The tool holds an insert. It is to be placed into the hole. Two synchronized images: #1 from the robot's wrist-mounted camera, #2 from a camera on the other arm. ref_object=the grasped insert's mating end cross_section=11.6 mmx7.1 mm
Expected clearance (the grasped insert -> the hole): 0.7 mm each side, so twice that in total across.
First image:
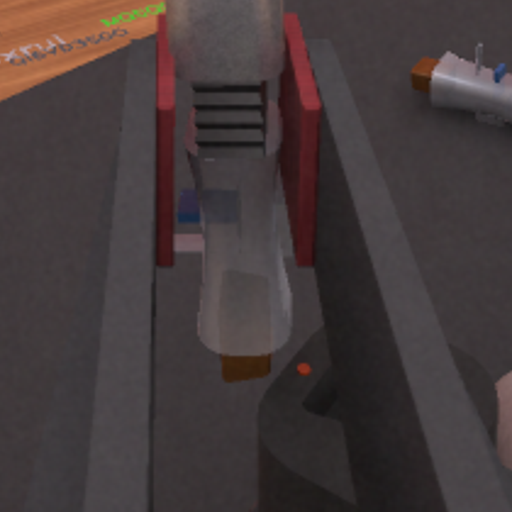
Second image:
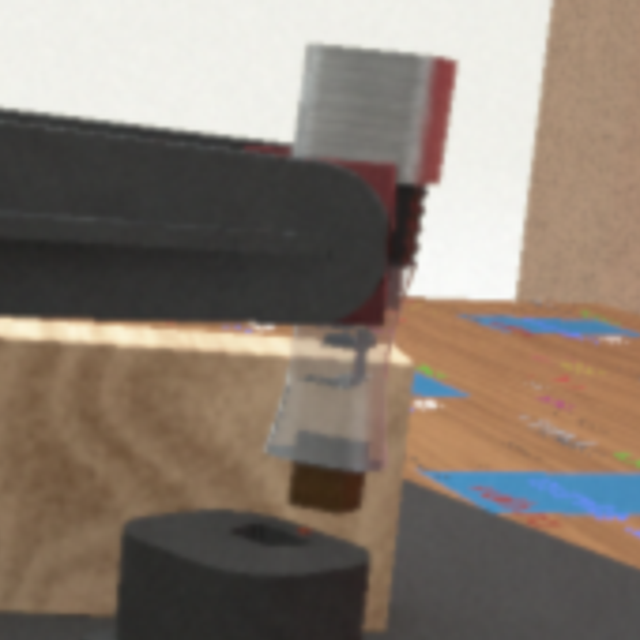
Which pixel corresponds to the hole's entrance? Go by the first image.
[345, 391]
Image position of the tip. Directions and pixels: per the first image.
[247, 356]
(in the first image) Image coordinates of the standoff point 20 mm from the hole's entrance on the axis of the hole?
[346, 272]
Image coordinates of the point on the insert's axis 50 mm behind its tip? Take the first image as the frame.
[229, 48]
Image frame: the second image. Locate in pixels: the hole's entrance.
[268, 536]
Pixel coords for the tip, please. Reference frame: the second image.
[319, 506]
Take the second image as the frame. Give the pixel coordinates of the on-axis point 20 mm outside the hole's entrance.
[281, 402]
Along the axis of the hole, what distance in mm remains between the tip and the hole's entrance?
2.1 mm
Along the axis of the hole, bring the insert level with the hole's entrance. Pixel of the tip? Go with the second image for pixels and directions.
[318, 520]
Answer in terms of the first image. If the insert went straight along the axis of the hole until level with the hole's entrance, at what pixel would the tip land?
[248, 368]
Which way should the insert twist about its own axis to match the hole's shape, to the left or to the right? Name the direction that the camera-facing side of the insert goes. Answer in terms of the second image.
left
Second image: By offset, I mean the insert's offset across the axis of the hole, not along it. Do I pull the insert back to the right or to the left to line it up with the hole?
left
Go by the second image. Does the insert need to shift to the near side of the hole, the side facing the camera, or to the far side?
near
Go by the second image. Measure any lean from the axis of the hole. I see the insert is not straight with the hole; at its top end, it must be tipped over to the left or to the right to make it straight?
It must be tipped to the left.
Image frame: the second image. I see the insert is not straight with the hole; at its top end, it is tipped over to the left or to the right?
It is tipped to the right.
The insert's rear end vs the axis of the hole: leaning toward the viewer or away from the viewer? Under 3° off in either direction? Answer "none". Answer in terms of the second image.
none
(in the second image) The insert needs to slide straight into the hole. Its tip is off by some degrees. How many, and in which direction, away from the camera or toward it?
2 degrees, toward the camera.
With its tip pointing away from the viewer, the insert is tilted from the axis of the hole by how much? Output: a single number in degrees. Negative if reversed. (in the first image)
-1
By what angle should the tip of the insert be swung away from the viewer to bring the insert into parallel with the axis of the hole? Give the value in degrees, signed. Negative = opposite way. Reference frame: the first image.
+1
